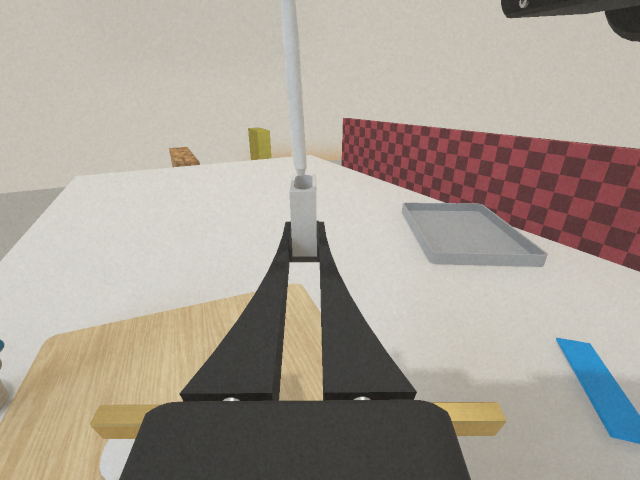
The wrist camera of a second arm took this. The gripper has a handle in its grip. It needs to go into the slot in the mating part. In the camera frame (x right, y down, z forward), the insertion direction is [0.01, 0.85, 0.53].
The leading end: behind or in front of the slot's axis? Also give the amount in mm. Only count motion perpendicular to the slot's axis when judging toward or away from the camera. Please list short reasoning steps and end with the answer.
Leading end at [300, 172], slot at [303, 181]
Gap along the axis ≈ 5.9 mm
Pushed straight in, it lands at [300, 184]
Its miss has a component of 2.8 px toward the viewer
Scale that way ≈ 0.79 px/mm
Offset = 2.8 / 0.79 = 3.5 mm
Answer: 3.5 mm in front

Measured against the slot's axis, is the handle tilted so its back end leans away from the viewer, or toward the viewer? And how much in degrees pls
2 deg away
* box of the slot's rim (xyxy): [294, 174, 312, 189]
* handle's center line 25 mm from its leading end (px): [296, 114]
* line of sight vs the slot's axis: 69 deg
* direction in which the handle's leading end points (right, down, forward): [0.05, 0.86, 0.50]
